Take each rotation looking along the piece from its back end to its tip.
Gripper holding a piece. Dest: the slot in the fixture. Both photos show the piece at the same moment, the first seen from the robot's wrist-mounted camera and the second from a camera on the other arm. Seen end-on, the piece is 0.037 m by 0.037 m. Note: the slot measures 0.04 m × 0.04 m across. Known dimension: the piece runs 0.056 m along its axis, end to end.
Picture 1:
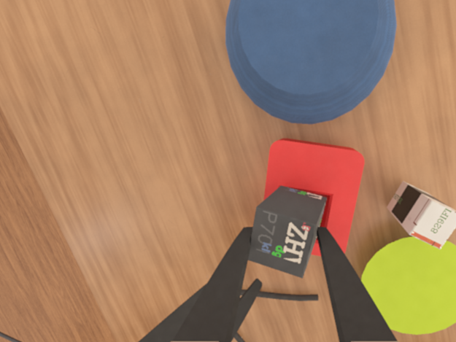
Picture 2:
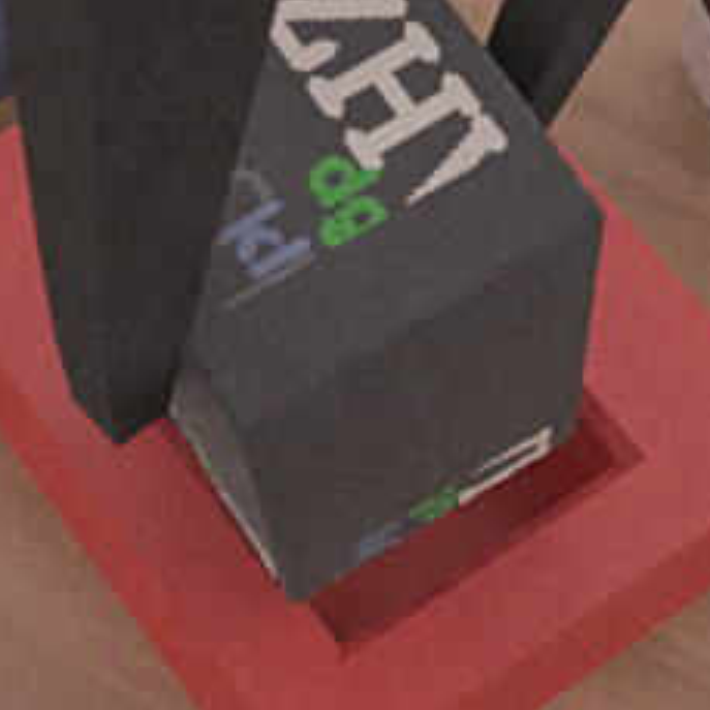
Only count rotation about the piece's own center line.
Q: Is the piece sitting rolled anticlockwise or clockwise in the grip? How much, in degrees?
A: 12 deg clockwise
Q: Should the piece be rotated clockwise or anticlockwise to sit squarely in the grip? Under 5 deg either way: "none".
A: anticlockwise
